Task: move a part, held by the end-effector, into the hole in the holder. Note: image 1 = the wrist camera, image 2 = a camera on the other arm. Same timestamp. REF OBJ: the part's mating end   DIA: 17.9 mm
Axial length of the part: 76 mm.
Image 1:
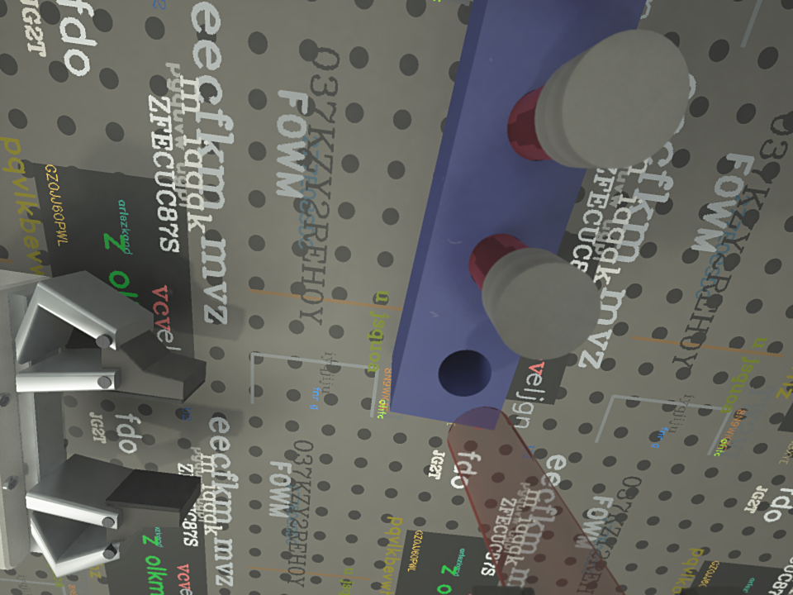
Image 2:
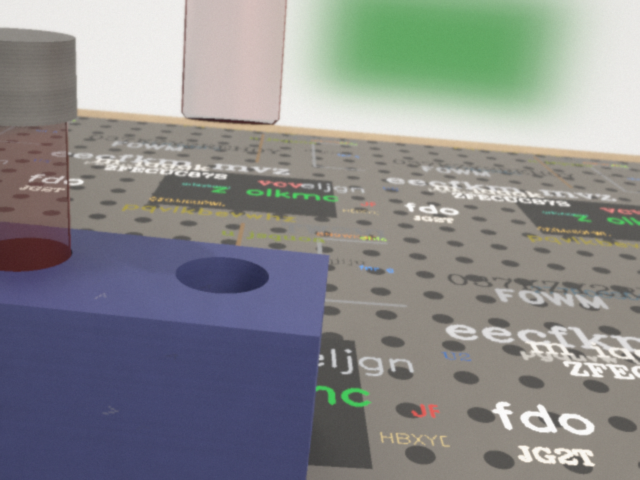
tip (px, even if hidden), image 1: [478, 432]
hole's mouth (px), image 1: [464, 373]
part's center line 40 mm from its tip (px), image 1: [557, 586]
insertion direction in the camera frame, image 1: [0.01, -0.34, 0.94]
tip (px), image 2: [230, 121]
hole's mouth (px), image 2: [222, 274]
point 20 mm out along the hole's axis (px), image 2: [227, 176]
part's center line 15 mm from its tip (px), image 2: [234, 36]
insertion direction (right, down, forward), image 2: [-0.09, 0.94, 0.34]
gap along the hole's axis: 30.7 mm
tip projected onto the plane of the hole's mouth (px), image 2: [222, 276]
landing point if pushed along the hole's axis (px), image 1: [461, 373]
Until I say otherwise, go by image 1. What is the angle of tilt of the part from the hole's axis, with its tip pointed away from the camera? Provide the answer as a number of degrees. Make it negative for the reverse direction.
-3
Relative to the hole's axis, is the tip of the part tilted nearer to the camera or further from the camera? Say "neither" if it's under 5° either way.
neither
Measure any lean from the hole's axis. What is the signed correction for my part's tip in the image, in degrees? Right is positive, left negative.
8°
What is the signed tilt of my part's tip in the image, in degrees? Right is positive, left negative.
-8°
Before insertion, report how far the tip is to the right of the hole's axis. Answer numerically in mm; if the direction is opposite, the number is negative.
-1.1
